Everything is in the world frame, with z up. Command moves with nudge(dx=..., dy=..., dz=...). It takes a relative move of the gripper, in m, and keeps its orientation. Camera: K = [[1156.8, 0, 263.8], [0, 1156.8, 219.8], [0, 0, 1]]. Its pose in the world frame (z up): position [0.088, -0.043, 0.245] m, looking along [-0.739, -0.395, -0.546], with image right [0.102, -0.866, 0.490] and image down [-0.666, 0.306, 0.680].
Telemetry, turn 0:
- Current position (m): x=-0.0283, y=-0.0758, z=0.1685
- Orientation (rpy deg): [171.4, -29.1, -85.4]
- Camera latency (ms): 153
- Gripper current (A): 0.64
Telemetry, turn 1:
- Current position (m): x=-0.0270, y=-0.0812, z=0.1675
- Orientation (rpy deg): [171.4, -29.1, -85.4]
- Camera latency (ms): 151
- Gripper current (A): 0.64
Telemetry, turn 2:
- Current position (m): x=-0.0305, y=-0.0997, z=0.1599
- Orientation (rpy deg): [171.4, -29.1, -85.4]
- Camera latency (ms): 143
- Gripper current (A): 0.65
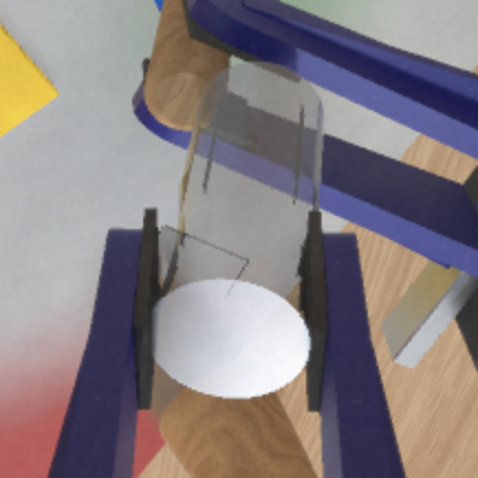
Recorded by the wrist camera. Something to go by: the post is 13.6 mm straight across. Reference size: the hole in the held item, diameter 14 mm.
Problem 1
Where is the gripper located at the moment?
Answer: x=-0.0305, y=-0.0997, z=0.1599
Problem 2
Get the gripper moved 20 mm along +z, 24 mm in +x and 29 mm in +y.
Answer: nudge(dx=0.0240, dy=0.0290, dz=0.0200)
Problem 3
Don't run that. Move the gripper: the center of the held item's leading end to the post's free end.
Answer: nudge(dx=0.0004, dy=0.0099, dz=-0.0079)
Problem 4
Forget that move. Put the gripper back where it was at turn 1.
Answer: nudge(dx=0.0035, dy=0.0185, dz=0.0076)
